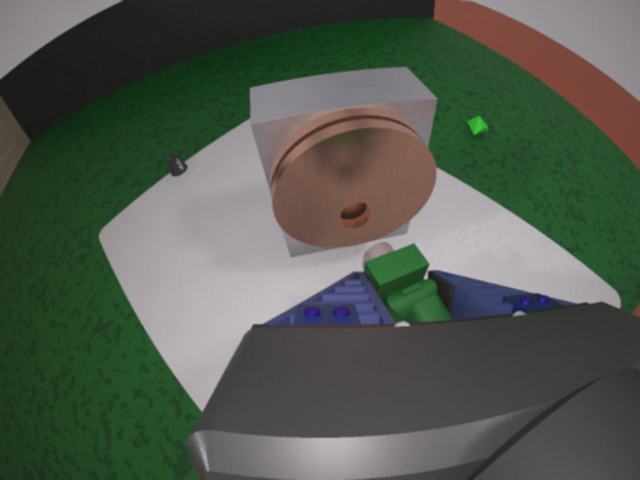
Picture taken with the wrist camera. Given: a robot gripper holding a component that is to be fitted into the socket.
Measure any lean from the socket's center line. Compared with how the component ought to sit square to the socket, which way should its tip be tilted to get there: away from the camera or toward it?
Toward it
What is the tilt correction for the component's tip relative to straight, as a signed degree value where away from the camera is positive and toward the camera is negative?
-2°
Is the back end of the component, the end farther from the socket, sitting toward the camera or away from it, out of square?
Toward the camera
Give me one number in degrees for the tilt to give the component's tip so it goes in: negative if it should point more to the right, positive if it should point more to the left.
-13°
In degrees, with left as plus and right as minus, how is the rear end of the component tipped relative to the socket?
-13°
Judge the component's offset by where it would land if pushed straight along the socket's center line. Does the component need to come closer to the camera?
No.
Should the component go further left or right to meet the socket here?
left
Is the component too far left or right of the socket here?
right
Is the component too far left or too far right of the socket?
right
